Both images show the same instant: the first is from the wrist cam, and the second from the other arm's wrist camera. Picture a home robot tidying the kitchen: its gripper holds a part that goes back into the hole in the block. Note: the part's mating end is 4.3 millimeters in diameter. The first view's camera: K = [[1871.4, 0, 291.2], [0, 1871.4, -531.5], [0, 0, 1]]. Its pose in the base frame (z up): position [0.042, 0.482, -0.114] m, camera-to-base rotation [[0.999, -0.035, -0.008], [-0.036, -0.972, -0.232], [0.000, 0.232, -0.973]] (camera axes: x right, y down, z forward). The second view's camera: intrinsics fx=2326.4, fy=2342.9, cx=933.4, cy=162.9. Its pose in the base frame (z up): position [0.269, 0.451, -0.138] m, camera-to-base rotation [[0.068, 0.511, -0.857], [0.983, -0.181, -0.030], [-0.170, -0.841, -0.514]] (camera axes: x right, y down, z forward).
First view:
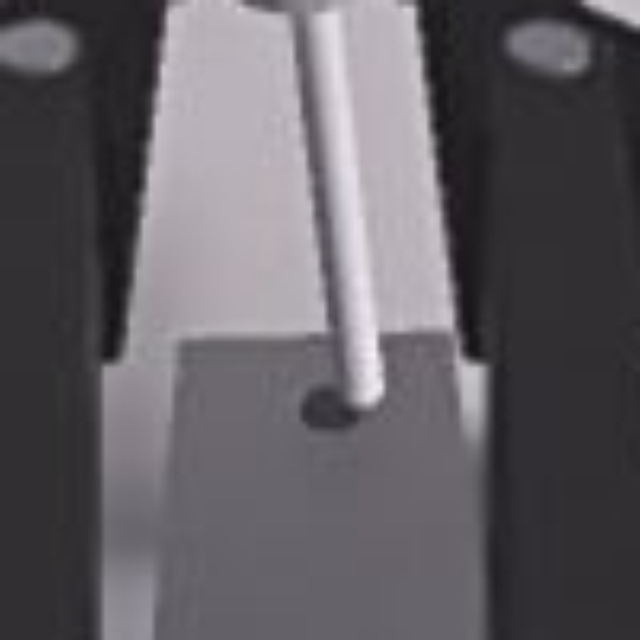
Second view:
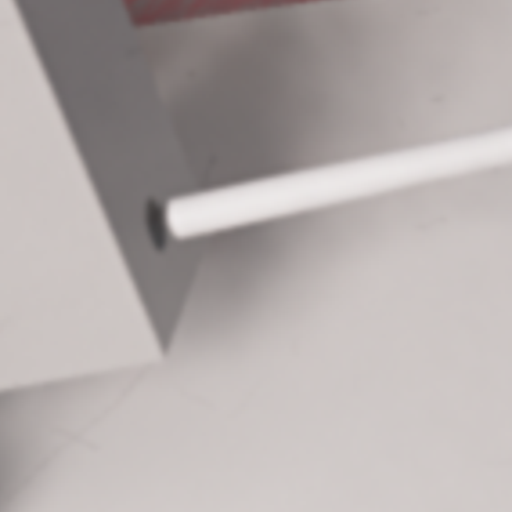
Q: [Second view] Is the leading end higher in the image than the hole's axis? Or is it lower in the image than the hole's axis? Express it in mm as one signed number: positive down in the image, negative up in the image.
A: -0.2
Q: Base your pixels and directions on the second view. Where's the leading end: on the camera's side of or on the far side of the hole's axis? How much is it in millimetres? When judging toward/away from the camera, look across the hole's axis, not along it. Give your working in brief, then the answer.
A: The second view: leading end at (175, 218), hole at (157, 224)
The first view: leading end at (359, 389), hole at (330, 407)
Let g be the gap along the axis, d the offset away from the second view's camera, and s the offset downward in the second view
s ≈ -0.2 mm
In the second view it looks 2.0 mm out along the axis: 0.94 g + 0.34 d = 2.0
In the first view it looks 2.7 mm across the axis (right is positive): -0.87 d + 0.49 s = 2.7
Solving: g = 3.3 mm, d = -3.2 mm
Answer: camera's side, 3.2 mm
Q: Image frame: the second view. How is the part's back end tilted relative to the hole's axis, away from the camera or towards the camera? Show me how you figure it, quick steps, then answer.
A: If it were straight, the part would be seen about 70° from end-on
It's seen about 74° from end-on
Its back end leans 74 - 70 = 4° away from the camera, so its leading end points towards the camera
Answer: away
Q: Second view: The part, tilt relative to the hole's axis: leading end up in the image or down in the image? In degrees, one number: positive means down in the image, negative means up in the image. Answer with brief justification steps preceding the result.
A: Leading end at (175, 218)
30 mm back along its center line: (439, 160)
If it were straight, that would be at (437, 169)
The difference has a component of 9.2 px up in the image
At about 9.01 px/mm, that's 9.2 / 9.01 = 1.0 mm
Its back end leans asin(1.0 / 30) = 2° that way, so its leading end points down in the image
Answer: 2
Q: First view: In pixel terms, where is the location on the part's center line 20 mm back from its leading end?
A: (336, 199)
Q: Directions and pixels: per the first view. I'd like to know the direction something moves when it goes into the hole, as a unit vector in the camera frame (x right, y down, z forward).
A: [0.04, 0.97, 0.23]
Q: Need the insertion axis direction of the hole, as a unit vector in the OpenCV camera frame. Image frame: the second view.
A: [-0.98, 0.18, 0.03]
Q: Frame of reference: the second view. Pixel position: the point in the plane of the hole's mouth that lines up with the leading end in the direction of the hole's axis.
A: (146, 224)
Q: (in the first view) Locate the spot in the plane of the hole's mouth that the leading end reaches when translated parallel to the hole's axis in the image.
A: (360, 420)
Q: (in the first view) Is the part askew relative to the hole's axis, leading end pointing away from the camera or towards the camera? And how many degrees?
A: 0°
